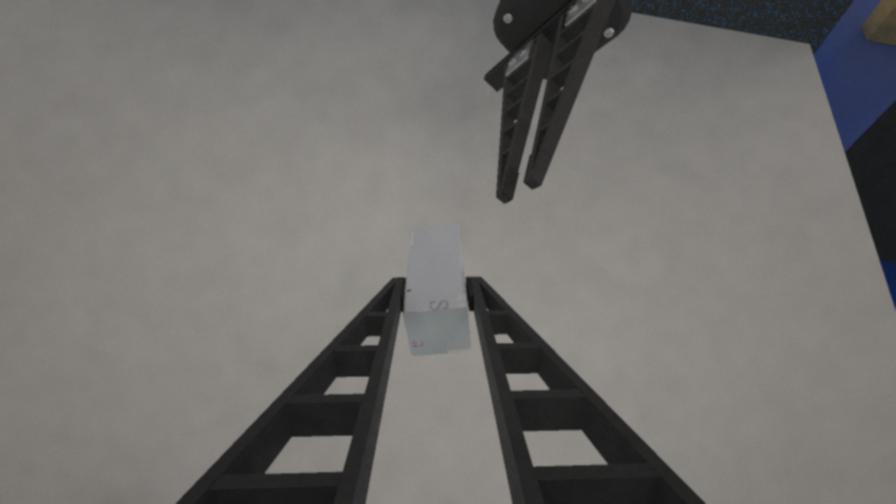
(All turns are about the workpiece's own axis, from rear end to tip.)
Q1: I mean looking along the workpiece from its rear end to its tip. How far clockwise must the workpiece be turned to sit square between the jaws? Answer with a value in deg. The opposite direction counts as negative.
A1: 6
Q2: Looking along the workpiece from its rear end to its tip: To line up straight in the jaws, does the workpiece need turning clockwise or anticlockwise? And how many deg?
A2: clockwise, 6 deg
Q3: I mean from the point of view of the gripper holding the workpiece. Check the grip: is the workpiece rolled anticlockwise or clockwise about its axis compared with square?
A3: anticlockwise
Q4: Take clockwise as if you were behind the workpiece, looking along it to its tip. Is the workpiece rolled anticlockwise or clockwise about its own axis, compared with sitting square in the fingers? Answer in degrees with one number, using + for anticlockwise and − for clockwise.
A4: 6
